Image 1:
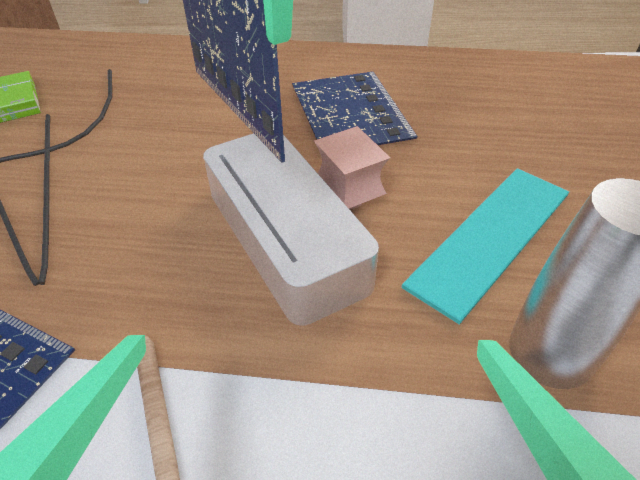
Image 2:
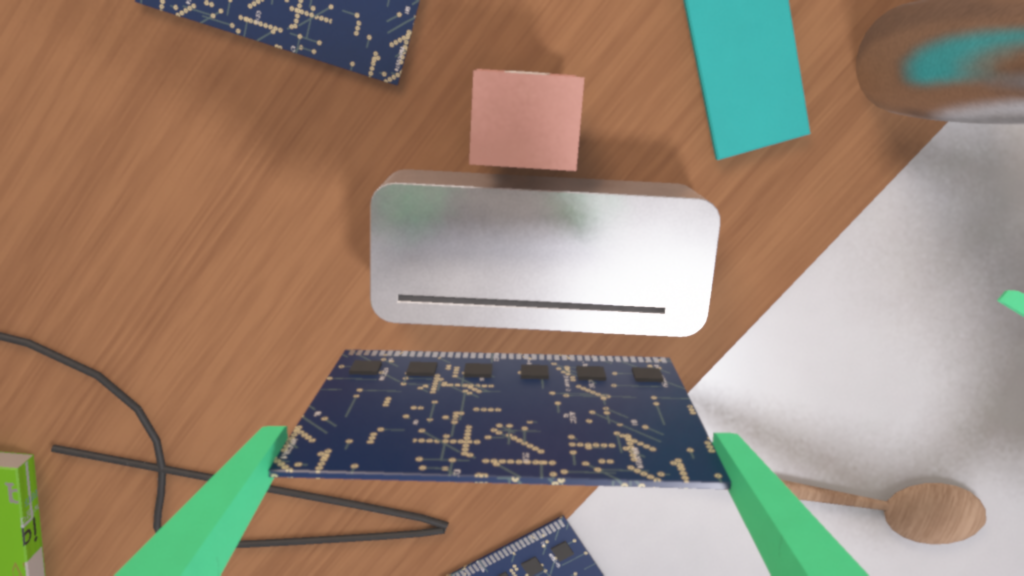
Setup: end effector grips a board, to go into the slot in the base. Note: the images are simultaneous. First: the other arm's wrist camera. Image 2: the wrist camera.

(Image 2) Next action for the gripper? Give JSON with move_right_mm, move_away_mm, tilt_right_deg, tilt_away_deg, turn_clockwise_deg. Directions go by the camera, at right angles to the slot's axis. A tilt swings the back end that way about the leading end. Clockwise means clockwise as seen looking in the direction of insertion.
{"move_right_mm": 8.4, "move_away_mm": 1.4, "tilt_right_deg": 2, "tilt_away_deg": 1, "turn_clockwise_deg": 2}
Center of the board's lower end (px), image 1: (235, 112)
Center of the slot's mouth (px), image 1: (253, 202)
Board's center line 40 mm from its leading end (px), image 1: (222, 17)
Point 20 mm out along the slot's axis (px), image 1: (249, 169)
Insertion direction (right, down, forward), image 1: [0.01, 0.69, 0.72]
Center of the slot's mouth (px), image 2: (532, 304)
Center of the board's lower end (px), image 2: (507, 355)
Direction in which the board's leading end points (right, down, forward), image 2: [0.02, -0.28, 0.96]
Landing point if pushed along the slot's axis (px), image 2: (506, 302)
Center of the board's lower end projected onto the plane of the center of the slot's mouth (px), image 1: (247, 191)
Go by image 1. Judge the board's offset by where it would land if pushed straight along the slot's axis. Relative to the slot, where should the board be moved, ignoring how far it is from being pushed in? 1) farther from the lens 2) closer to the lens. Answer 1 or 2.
2
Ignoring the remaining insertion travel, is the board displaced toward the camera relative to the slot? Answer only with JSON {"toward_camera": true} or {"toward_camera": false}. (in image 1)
{"toward_camera": false}
